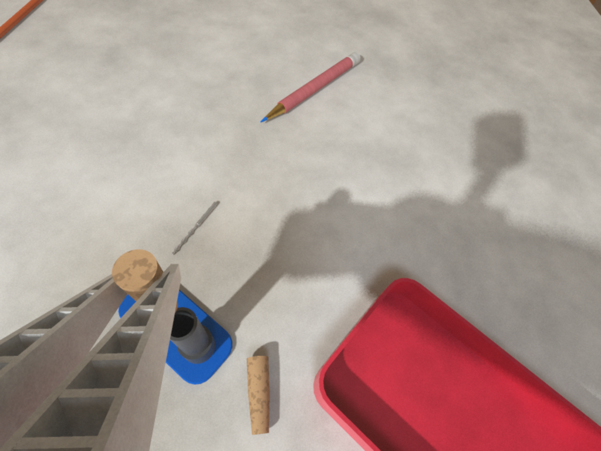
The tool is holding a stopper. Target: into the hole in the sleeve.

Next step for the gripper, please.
It's lined up and straight, so push it straight in.
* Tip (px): (166, 306)
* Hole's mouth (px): (180, 323)
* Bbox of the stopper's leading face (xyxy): [153, 295, 177, 318]
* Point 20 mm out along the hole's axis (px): (170, 312)
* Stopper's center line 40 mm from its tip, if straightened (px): (135, 269)
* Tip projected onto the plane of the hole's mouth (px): (180, 323)
